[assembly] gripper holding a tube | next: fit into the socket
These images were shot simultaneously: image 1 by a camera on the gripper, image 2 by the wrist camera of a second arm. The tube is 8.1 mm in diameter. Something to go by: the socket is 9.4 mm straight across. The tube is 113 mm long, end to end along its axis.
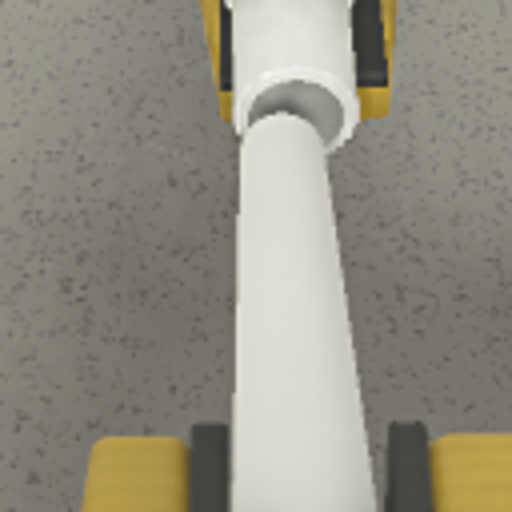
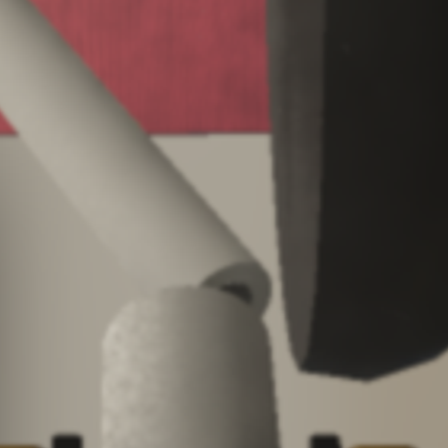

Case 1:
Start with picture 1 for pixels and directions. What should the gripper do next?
Tilt the tube's tail end 28.6° to the far side, pivoting on its leading end. Move the tube 1.5 mm right and 2.8 mm to the near side. Then push it straight in.
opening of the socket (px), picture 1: (296, 117)
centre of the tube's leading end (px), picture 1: (282, 155)
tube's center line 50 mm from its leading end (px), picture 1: (291, 298)
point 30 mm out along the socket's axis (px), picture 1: (307, 345)
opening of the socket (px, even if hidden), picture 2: (187, 345)
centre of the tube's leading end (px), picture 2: (225, 308)
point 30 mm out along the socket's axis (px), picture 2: (177, 90)
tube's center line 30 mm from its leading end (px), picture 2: (44, 88)
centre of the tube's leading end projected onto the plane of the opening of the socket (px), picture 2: (226, 329)
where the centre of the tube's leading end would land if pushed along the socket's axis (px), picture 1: (281, 140)
